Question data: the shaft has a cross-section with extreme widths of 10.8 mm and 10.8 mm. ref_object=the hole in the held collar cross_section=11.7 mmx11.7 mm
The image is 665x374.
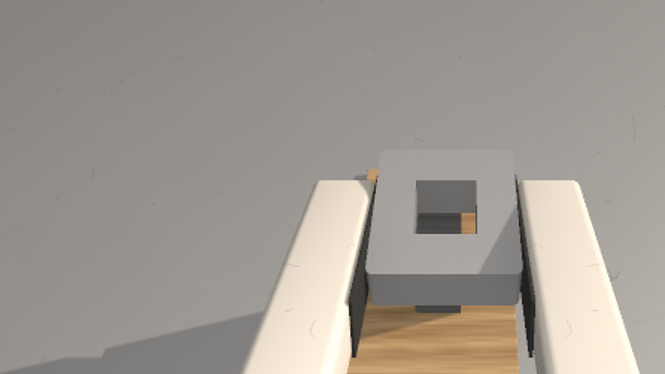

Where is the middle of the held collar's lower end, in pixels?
(446, 238)
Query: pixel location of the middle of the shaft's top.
(435, 203)
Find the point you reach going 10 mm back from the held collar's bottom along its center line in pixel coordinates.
(445, 207)
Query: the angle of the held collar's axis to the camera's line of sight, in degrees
32.6 degrees
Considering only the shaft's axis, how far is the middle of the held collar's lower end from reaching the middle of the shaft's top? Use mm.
1.4 mm
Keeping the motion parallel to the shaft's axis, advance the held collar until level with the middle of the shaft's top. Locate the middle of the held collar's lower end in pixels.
(446, 242)
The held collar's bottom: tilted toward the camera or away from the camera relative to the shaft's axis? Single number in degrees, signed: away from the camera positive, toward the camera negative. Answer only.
-0.6
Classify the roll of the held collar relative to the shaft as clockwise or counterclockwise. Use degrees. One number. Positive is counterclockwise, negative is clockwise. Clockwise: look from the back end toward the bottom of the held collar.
0.9
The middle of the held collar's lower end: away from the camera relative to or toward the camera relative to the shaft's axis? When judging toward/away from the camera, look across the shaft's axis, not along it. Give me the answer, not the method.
toward
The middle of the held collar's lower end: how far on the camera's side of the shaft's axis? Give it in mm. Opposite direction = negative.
9.2
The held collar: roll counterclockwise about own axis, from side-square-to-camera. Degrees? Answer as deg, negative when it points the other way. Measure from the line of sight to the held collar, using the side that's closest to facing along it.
-2.3
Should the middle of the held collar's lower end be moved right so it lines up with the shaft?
no
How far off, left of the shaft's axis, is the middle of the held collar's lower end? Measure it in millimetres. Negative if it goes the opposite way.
-1.9
